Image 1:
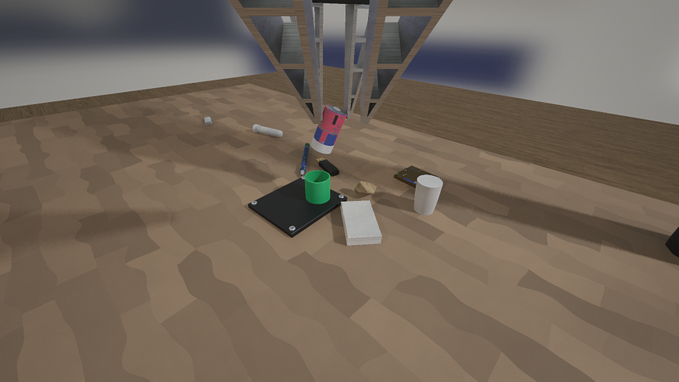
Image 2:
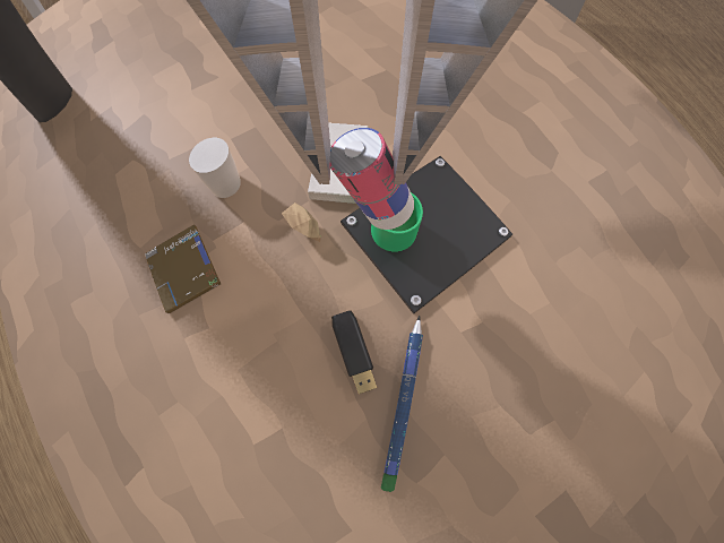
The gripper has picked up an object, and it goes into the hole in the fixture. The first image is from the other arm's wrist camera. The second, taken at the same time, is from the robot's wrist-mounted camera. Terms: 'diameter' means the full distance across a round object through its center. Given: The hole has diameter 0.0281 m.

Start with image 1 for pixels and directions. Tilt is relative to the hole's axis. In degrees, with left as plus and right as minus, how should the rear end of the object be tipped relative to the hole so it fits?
+21°

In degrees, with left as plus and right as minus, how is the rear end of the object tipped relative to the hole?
-21°

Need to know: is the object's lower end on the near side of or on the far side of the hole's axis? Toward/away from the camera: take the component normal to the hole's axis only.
Far side

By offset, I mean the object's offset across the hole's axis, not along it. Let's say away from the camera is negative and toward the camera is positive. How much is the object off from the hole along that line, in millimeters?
-14.6 mm

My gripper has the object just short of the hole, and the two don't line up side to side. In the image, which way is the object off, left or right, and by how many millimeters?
Right, 4.8 mm
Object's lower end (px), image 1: (320, 148)
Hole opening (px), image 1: (317, 176)
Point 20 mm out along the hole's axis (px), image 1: (317, 161)
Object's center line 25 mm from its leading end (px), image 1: (328, 129)
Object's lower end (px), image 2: (390, 207)
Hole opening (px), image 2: (397, 210)
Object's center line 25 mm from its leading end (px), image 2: (374, 181)
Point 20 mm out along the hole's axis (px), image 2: (400, 194)
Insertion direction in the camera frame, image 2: [0.00, 0.31, 0.95]
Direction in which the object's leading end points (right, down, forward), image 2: [0.35, 0.35, 0.87]
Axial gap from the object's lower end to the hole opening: 30.0 mm
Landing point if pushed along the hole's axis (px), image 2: (387, 230)
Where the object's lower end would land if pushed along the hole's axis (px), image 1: (321, 170)

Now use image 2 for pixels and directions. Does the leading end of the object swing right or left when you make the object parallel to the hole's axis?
Left

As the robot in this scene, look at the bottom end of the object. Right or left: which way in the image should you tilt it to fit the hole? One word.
left
